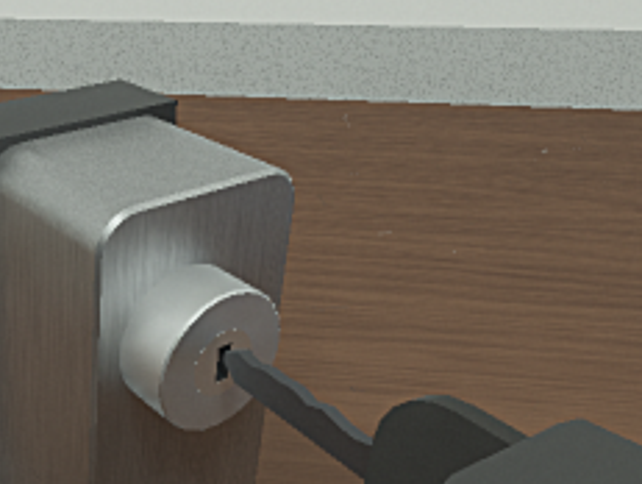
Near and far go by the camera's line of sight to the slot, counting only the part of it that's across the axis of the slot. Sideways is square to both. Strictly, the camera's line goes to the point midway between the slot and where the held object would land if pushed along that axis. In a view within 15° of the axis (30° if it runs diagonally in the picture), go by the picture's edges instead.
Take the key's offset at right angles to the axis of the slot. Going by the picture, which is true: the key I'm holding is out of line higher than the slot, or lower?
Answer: higher
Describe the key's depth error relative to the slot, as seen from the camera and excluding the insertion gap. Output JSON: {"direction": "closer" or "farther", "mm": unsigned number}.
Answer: {"direction": "closer", "mm": 2.6}
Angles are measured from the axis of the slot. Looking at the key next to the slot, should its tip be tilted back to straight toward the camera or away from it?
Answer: Its tip should be tilted back toward the camera.
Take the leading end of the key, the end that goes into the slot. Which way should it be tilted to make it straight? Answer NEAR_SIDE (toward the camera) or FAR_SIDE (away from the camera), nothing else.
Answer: NEAR_SIDE
